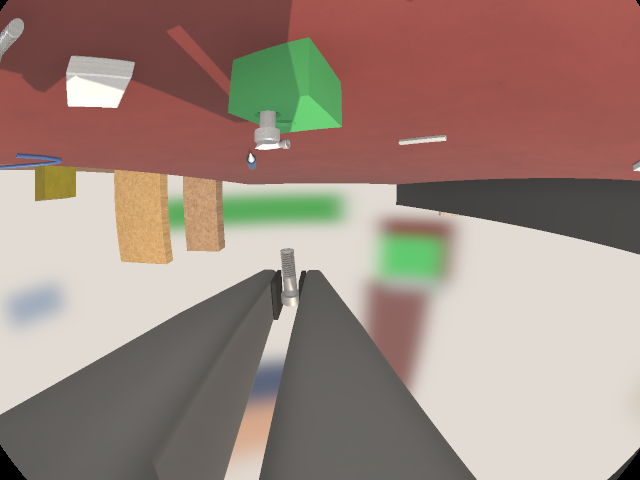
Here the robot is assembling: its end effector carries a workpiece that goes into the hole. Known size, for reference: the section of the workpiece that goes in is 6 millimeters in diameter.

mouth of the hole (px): (284, 123)
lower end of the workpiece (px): (286, 249)
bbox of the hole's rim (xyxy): [275, 120, 293, 125]
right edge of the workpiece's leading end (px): (293, 249)
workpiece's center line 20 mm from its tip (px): (291, 293)
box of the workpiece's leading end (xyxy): [280, 248, 293, 251]
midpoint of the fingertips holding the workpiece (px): (292, 287)
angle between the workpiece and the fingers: 92 deg
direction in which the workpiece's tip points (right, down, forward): [-0.05, -0.98, -0.18]

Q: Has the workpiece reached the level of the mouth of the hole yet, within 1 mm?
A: no
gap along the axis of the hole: 53.0 mm
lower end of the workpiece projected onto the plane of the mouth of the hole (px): (285, 123)

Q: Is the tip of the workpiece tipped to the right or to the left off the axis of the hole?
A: left

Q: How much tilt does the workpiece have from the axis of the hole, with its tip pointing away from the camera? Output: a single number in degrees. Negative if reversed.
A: -2
